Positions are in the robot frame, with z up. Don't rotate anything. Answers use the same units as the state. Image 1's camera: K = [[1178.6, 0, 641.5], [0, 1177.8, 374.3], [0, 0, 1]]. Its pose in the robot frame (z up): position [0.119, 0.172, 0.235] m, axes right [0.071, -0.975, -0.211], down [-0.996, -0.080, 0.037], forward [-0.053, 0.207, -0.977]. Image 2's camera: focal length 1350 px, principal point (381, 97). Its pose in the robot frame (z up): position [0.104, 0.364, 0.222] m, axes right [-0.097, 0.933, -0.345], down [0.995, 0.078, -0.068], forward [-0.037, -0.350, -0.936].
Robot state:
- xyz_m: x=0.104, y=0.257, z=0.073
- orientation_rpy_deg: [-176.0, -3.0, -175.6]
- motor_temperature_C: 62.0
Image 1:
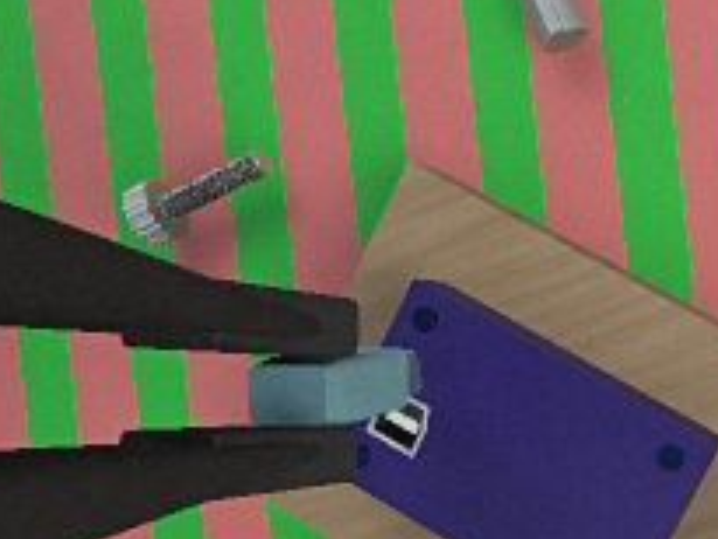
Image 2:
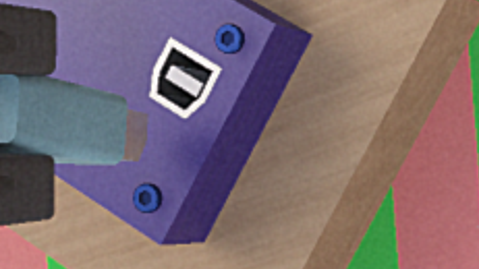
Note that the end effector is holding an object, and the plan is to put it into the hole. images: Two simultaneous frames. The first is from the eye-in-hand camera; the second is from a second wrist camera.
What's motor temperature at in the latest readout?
62.0 C
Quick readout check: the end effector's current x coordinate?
0.104 m
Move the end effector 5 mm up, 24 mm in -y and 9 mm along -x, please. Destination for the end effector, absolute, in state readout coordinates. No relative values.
x=0.095, y=0.233, z=0.078
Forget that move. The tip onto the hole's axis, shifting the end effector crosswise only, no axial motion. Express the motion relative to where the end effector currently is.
x=-0.010, y=0.004, z=0.000
